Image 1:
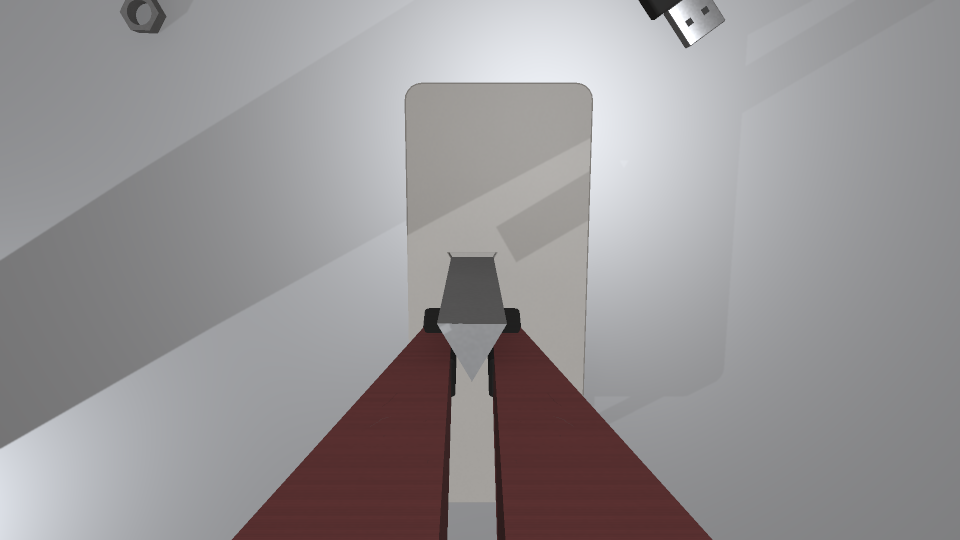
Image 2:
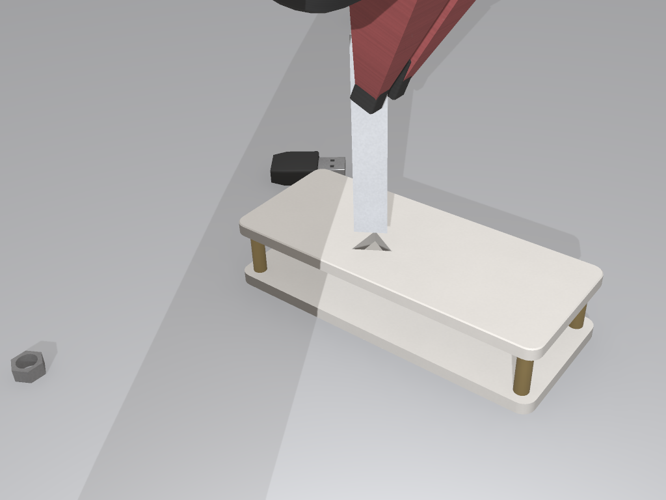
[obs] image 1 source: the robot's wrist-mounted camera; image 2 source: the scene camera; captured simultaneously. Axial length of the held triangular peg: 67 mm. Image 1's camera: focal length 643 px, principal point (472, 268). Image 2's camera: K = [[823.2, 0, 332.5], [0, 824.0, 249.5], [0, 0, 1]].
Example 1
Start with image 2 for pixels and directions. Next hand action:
It's lined up and straight, so slide it straight in.
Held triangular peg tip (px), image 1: (472, 268)
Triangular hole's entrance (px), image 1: (472, 266)
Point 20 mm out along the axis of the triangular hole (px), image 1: (472, 280)
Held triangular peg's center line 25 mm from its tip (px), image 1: (472, 288)
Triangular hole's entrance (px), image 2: (372, 243)
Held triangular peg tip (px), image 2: (371, 227)
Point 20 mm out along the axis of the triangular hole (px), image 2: (372, 192)
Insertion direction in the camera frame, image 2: [0.03, 0.82, 0.57]
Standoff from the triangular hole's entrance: 6.3 mm
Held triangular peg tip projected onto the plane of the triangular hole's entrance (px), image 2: (371, 242)
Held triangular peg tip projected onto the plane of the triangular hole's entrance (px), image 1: (472, 264)
